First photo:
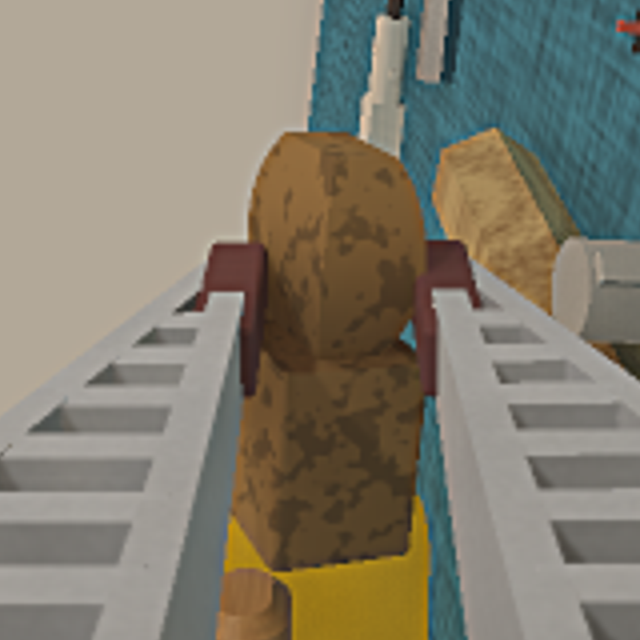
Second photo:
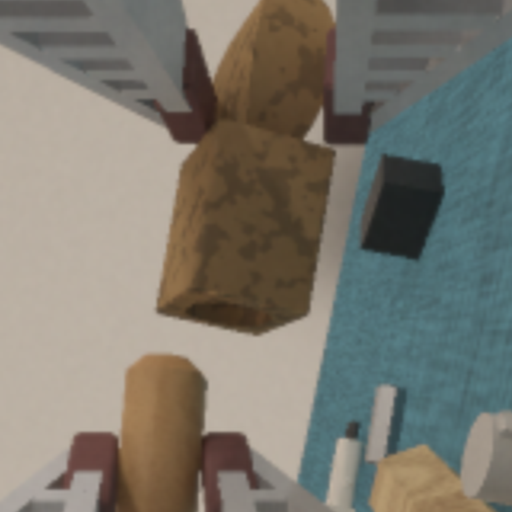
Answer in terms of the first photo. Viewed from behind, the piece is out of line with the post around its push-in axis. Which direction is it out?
Counterclockwise
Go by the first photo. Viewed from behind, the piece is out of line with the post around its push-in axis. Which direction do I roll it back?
Clockwise
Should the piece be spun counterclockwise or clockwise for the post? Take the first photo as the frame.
Clockwise
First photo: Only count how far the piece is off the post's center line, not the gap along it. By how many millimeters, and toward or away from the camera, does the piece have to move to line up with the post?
2.2 mm toward the camera.
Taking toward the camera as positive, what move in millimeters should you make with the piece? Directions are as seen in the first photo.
2.2 mm
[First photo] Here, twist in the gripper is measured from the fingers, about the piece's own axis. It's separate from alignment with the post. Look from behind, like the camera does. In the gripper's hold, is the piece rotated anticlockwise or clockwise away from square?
It's rotated anticlockwise by 23 degrees.
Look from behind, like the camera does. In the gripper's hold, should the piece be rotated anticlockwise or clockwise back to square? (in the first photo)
It should be rotated clockwise by 23 degrees.
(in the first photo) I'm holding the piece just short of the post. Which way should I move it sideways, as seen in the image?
Left.
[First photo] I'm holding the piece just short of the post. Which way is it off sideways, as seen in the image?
Right.
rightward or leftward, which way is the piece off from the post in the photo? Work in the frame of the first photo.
rightward
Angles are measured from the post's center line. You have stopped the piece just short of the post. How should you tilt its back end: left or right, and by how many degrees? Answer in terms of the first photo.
Left, 5°
